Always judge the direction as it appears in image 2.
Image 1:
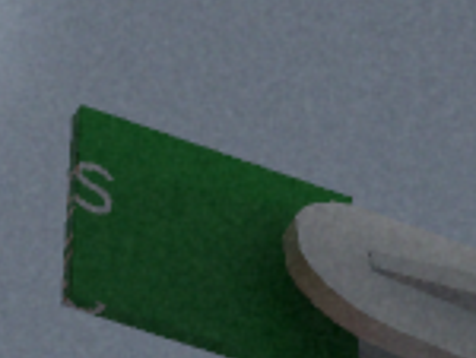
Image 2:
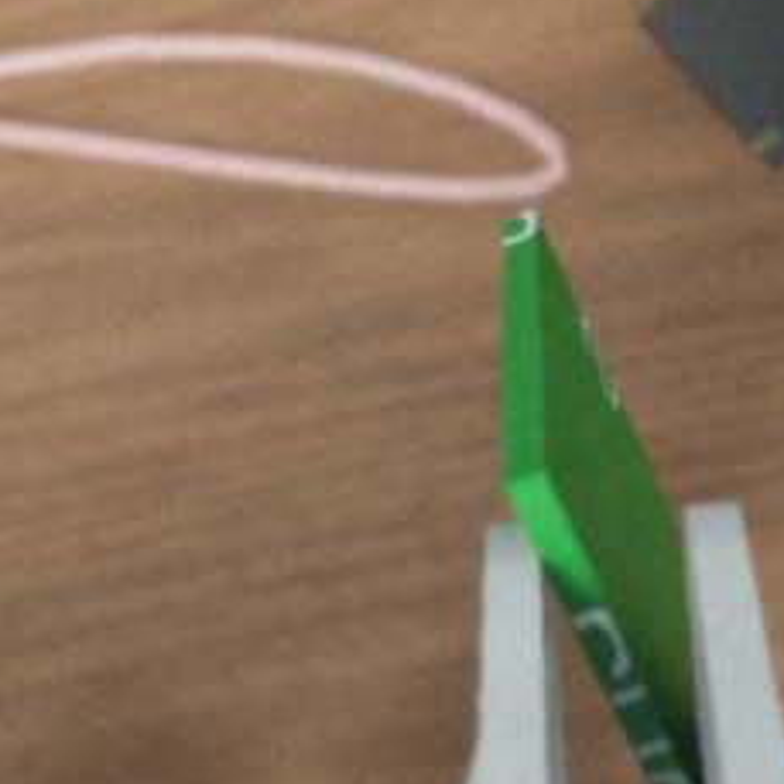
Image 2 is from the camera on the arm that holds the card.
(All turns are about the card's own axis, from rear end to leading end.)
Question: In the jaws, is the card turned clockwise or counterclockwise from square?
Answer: Counterclockwise

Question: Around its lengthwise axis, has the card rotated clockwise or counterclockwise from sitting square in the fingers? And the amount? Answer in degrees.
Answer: 17 deg counterclockwise
